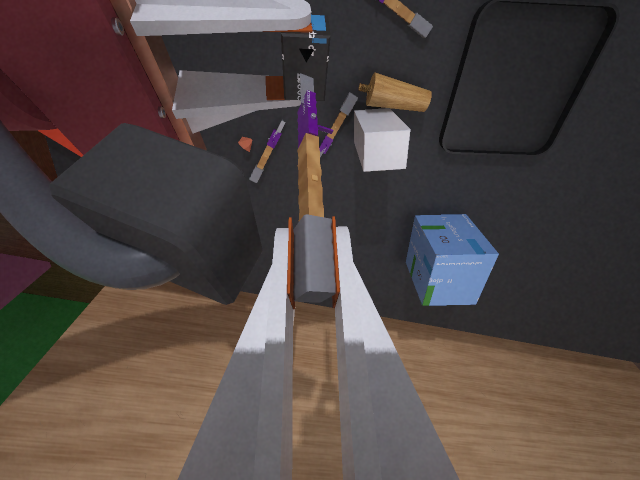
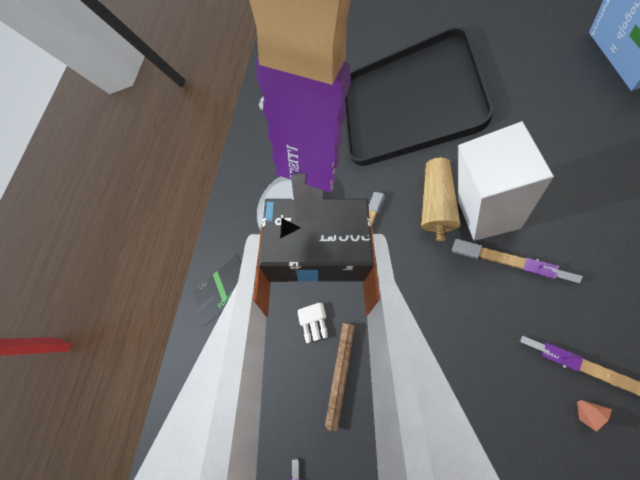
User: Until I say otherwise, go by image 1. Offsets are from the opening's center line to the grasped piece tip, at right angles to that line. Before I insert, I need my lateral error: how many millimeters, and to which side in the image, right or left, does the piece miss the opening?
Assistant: 1.0 mm, left
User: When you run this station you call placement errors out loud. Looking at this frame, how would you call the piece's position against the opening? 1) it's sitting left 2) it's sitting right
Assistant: 1
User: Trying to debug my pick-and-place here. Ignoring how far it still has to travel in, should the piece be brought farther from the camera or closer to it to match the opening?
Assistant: Closer
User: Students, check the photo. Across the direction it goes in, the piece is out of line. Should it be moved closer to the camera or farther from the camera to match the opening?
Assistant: Closer
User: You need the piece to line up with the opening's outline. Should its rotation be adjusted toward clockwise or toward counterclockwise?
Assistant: It should be adjusted toward counterclockwise.
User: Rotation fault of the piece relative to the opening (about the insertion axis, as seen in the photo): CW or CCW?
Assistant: CW
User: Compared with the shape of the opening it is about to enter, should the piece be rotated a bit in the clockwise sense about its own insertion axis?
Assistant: No
